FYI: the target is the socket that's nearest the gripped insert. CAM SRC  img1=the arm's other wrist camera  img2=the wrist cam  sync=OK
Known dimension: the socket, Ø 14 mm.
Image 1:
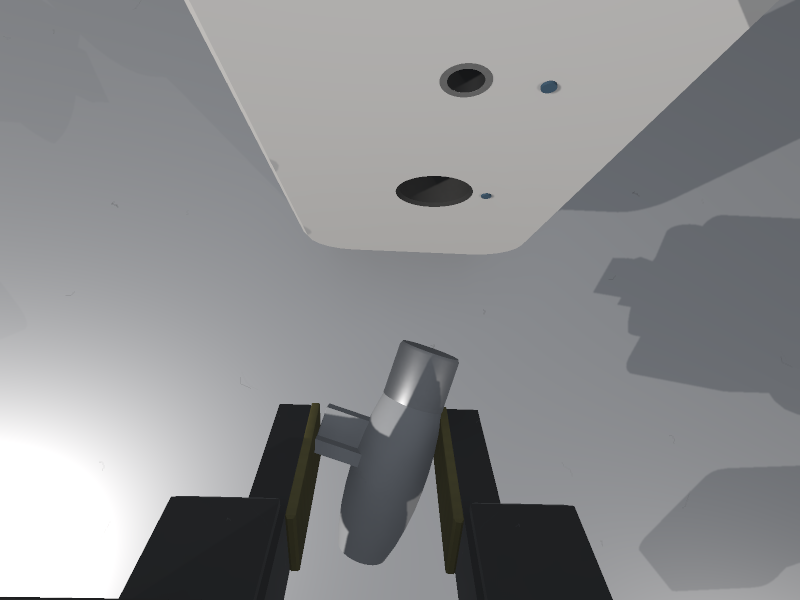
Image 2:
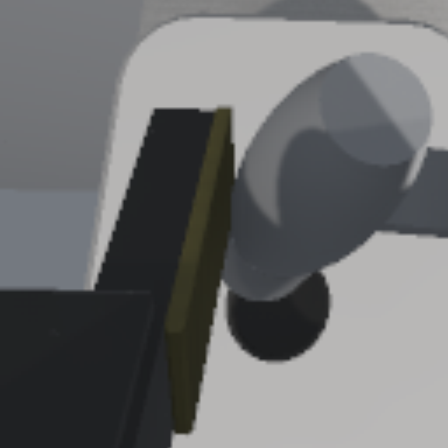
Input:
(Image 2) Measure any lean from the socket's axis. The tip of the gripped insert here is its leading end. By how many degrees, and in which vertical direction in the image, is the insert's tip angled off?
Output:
10.0° down

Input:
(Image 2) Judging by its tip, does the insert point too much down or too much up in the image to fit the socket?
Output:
down

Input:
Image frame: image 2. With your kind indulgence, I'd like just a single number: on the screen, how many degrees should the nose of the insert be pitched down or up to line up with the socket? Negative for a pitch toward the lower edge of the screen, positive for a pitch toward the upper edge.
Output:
+10.0°

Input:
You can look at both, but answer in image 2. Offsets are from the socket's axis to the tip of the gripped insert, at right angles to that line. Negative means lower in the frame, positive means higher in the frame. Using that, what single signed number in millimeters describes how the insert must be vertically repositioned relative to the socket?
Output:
-5 mm

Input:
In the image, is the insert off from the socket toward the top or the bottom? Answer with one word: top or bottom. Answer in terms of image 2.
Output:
top

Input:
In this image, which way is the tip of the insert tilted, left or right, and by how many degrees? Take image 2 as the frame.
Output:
Left, 16.9 degrees
